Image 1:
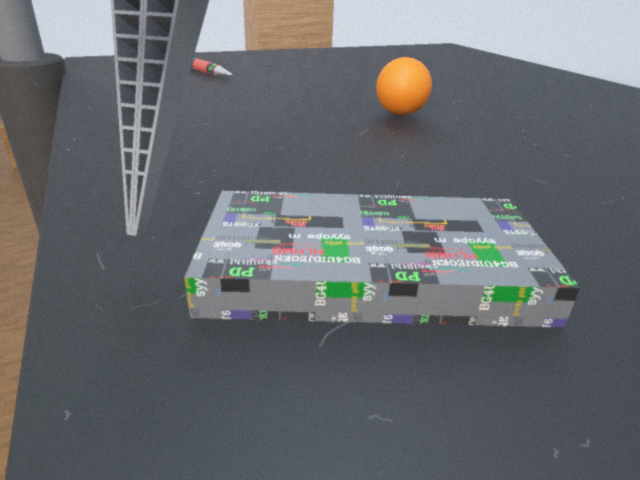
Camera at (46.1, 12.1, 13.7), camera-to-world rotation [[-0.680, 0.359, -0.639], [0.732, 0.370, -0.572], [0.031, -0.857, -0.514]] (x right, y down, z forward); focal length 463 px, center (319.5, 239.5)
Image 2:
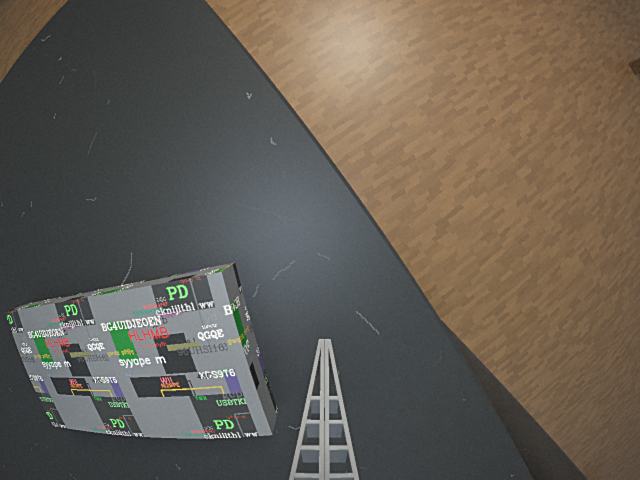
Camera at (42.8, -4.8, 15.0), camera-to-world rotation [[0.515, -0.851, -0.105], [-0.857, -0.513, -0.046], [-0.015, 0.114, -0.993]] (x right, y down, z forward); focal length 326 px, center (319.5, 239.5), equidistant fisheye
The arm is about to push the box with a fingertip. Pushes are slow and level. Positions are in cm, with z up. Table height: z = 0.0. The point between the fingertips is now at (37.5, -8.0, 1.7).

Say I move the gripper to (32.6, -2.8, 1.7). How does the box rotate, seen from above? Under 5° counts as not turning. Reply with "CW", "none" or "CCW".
none

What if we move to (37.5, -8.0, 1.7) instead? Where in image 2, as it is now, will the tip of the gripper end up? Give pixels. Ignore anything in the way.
(325, 344)

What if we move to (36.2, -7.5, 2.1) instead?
(299, 364)

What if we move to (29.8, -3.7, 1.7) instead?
(179, 409)
